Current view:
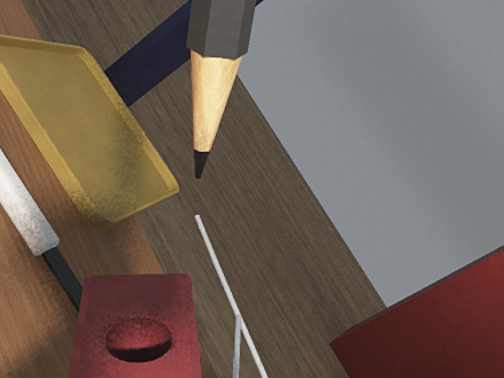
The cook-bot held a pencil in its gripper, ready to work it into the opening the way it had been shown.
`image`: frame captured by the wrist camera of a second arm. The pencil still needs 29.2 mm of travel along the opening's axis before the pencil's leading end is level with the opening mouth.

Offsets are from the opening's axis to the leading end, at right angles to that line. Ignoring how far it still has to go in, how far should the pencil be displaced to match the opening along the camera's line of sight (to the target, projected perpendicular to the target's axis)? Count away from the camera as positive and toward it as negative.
-9.4 mm
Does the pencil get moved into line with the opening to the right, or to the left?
left
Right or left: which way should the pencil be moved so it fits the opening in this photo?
left
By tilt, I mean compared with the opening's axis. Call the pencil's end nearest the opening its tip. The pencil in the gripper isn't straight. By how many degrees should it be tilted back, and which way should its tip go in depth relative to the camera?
2.3°, tip toward the camera
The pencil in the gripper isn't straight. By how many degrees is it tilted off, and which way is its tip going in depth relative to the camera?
2.3°, tip away from the camera
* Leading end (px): (197, 177)
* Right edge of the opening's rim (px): (172, 335)
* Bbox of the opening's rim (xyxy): [105, 314, 172, 359]
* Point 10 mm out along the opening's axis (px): (137, 292)
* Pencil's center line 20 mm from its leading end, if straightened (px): (198, 74)
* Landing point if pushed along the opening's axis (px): (196, 304)
